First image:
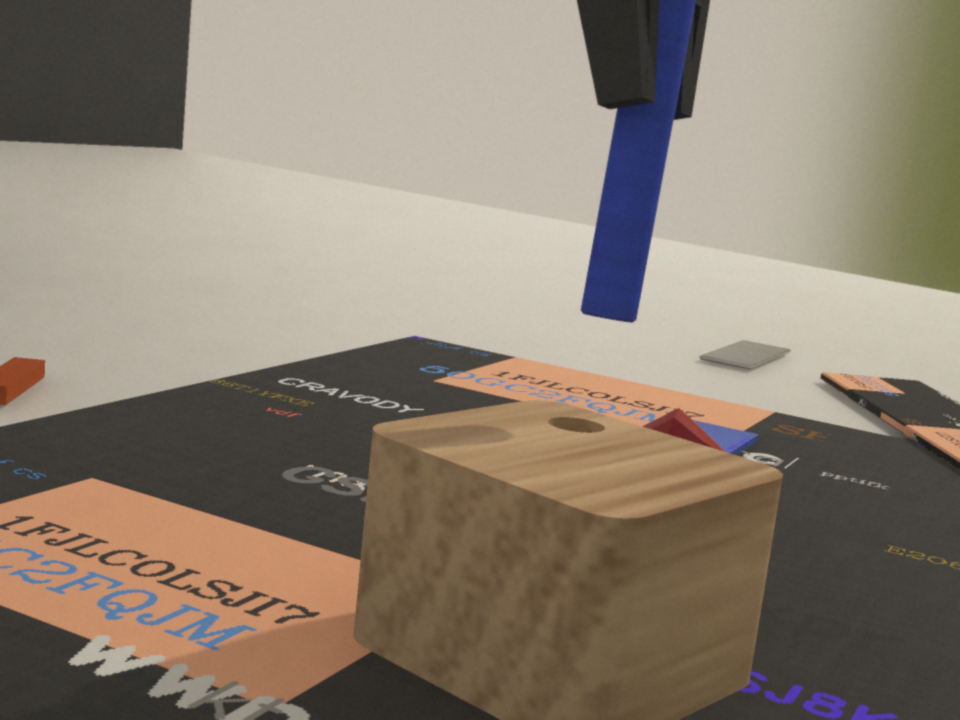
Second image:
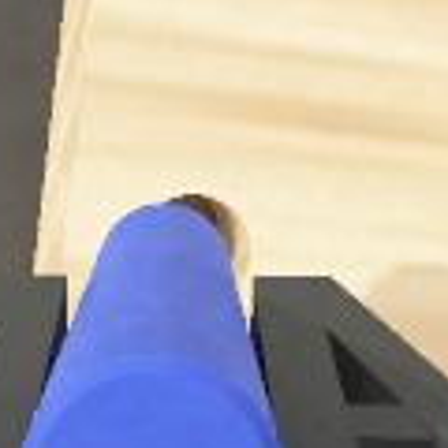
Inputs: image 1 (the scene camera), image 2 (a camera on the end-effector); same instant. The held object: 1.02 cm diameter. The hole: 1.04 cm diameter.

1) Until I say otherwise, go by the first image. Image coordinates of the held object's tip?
[607, 318]
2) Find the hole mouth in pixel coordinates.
[576, 424]
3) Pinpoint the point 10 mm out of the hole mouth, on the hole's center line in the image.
[583, 370]
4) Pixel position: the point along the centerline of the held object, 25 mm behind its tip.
[633, 179]
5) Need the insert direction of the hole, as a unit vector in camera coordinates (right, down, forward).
[-0.11, 0.97, 0.20]
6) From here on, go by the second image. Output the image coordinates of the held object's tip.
[163, 268]
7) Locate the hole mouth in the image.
[192, 252]
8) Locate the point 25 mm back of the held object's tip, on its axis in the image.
[161, 316]
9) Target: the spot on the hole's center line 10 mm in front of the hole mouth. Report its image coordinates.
[209, 264]
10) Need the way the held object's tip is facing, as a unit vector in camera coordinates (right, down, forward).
[-0.01, -0.07, 1.00]
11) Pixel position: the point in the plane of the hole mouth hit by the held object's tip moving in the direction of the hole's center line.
[135, 245]
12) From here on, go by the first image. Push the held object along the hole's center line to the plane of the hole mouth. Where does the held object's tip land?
[594, 421]
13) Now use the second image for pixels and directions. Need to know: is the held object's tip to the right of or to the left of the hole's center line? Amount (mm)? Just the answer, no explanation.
5.0 mm left
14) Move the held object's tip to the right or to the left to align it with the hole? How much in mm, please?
5.0 mm right
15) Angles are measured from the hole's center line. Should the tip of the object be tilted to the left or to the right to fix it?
The tip should be tilted to the left.
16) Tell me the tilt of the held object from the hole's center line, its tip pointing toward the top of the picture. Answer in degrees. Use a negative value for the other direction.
1
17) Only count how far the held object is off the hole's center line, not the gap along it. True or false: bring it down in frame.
True
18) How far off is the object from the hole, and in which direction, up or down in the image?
0.7 mm up
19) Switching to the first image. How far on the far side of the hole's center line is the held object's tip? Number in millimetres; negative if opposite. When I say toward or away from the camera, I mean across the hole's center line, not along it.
4.0
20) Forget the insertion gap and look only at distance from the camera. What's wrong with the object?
Too far from the camera.
